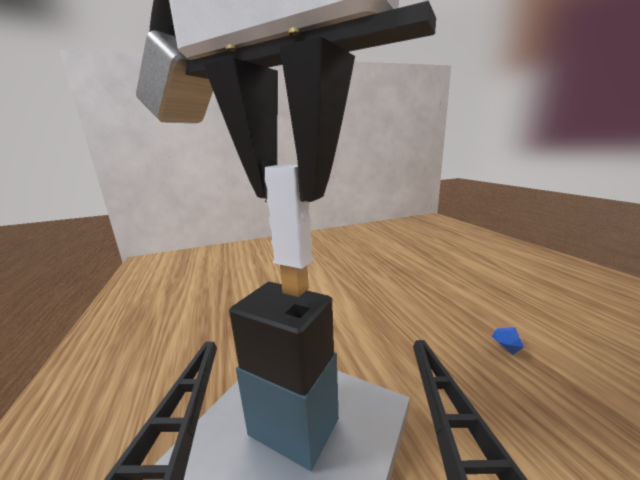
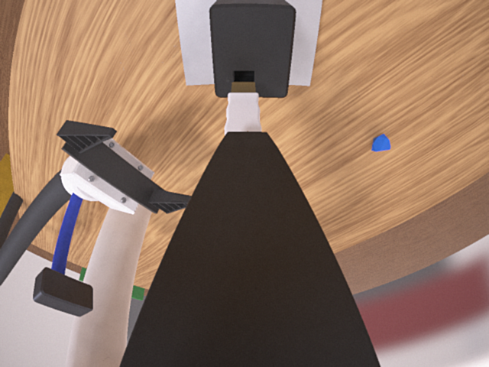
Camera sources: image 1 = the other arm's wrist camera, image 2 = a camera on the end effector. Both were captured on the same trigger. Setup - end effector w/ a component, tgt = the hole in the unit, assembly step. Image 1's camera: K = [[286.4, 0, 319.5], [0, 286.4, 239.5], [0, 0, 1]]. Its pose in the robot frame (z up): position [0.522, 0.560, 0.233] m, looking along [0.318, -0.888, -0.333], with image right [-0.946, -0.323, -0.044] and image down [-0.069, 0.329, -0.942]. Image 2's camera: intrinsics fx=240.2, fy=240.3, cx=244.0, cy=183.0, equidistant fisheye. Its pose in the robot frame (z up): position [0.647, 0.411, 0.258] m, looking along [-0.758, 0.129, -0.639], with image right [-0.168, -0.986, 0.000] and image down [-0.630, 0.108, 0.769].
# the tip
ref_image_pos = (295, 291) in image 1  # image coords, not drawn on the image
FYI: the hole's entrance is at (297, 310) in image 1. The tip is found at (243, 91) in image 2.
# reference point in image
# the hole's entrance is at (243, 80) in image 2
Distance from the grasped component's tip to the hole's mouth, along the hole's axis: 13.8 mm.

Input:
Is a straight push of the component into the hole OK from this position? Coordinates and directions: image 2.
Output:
Yes. It's lined up and straight, so guide it straight in.
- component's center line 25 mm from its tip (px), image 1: (292, 252)
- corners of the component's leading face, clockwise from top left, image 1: (283, 293), (293, 285), (308, 288), (298, 297)
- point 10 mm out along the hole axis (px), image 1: (296, 296)
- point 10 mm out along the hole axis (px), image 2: (243, 88)
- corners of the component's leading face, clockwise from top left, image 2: (232, 82), (254, 82), (253, 100), (233, 100)
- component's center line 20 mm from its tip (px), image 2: (243, 112)
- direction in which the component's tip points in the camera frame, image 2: [0.00, -0.77, 0.64]
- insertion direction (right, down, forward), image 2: [0.00, -0.77, 0.64]
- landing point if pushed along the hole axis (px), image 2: (243, 80)
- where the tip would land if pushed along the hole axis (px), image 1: (297, 310)
